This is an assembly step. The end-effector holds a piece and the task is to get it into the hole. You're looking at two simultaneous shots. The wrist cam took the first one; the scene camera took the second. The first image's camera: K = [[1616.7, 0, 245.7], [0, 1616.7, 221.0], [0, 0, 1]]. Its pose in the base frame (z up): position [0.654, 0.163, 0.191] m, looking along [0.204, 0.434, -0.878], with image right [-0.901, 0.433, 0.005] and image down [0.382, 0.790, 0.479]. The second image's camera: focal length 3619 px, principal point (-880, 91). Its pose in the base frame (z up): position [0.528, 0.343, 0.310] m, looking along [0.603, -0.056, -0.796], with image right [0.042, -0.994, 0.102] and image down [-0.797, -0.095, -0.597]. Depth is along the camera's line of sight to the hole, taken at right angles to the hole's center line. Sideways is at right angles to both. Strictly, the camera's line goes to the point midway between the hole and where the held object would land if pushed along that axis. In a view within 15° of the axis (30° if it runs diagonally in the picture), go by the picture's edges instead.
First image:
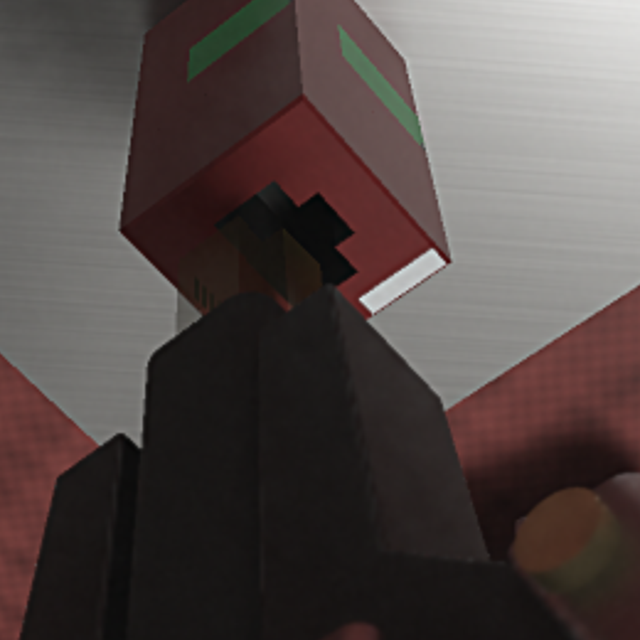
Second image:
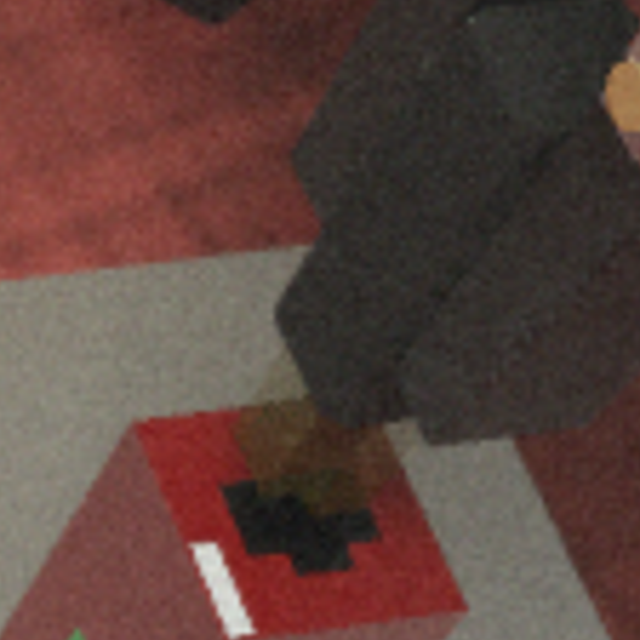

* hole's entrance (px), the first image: (286, 248)
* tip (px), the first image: (252, 280)
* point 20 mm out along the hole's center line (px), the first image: (293, 376)
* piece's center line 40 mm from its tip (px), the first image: (260, 602)
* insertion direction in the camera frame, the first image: [-0.01, -0.48, 0.88]
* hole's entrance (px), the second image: (300, 511)
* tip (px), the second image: (311, 455)
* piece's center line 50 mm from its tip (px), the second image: (562, 80)
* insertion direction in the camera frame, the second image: [-0.10, 0.60, 0.80]
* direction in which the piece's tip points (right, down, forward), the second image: [-0.09, 0.60, 0.80]
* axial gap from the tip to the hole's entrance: 3.4 mm
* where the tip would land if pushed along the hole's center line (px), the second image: (296, 477)
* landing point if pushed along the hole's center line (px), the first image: (252, 260)

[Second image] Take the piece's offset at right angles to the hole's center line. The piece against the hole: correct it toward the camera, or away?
toward the camera

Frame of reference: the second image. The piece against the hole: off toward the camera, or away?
away

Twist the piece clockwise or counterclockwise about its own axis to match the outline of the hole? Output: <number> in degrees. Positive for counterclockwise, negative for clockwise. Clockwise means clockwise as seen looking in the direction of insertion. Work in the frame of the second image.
-0.7

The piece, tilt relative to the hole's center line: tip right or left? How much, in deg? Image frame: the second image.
right, 0.8°

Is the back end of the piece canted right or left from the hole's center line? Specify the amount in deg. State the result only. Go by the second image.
left, 0.8°

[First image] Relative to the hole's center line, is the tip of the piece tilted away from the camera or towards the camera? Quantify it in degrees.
towards, 0.9°

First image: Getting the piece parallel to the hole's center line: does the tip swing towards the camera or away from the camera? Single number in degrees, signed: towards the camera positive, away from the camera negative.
-0.9
